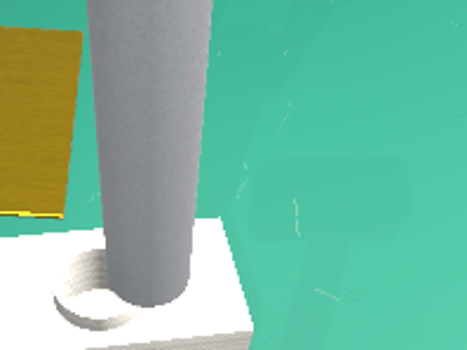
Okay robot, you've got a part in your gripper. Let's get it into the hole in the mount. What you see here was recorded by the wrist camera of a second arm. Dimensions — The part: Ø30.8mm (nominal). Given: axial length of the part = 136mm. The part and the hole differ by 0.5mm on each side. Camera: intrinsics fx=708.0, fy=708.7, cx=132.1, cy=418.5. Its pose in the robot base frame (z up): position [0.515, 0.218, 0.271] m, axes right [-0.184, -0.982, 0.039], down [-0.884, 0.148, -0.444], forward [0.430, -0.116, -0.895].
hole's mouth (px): (99, 280)
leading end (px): (148, 274)
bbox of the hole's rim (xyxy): [56, 249, 142, 314]
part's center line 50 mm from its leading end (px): (148, 167)
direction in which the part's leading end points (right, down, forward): [0.02, 0.48, 0.88]
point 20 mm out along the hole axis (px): (98, 241)
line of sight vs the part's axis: 40°
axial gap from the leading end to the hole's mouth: 1.0 mm
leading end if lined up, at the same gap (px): (99, 279)
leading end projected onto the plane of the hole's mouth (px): (148, 276)
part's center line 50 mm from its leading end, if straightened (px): (156, 164)
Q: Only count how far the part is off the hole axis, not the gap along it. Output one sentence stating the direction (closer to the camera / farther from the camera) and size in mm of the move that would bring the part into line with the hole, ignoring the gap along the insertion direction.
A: Move it 3.0 mm closer to the camera.
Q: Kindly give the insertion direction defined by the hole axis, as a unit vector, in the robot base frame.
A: [-0.07, 0.00, -1.00]
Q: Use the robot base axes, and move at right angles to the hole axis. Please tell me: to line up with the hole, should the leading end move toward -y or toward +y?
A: +y
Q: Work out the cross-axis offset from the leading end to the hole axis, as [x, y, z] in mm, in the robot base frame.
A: [0.7, 18.3, 0.0]
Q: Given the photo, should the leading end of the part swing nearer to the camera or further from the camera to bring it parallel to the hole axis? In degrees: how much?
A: nearer, 2°
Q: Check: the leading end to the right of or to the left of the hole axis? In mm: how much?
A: right, 18.1 mm
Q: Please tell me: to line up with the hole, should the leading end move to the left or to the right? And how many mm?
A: left, 18.1 mm
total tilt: 3°
